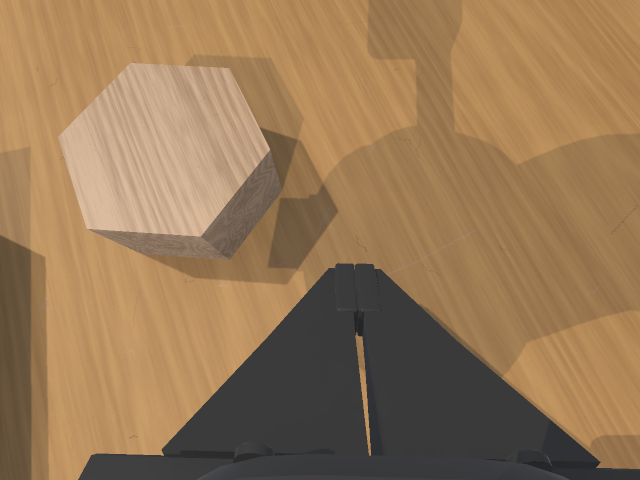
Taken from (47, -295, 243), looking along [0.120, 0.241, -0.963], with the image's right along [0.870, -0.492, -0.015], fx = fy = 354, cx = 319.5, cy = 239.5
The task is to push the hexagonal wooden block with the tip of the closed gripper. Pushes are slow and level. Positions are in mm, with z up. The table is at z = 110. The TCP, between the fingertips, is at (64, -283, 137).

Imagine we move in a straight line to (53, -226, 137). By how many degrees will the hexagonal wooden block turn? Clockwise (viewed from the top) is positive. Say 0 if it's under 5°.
-13

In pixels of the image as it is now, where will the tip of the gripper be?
(241, 146)

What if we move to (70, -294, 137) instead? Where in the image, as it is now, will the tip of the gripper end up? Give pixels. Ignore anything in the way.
(392, 296)

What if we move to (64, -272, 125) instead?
(334, 253)
